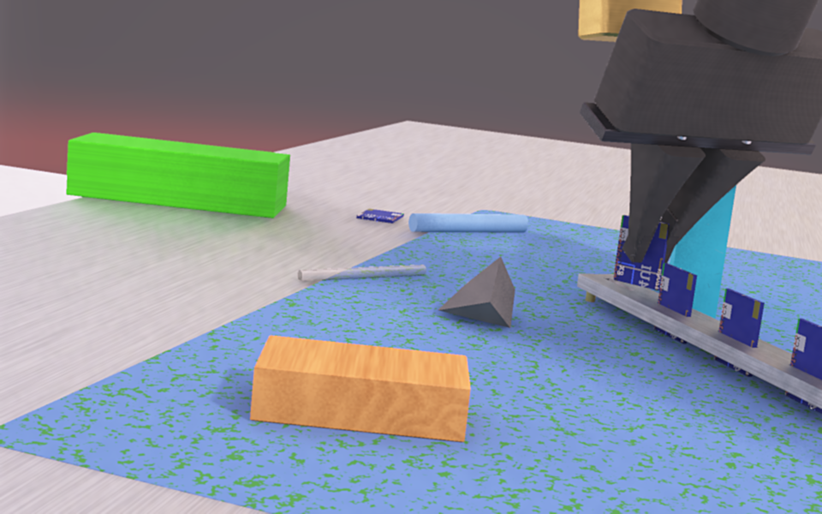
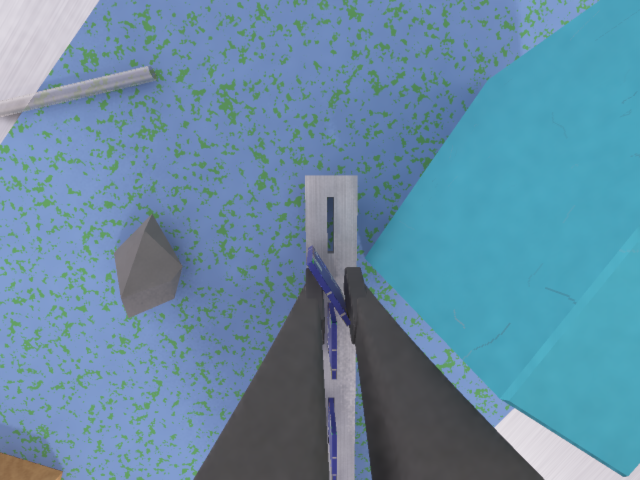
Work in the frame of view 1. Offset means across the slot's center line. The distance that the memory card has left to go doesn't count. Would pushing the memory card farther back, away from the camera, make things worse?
No
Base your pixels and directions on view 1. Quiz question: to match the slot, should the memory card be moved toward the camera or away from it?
Away from it
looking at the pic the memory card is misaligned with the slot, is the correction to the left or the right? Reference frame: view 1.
to the left
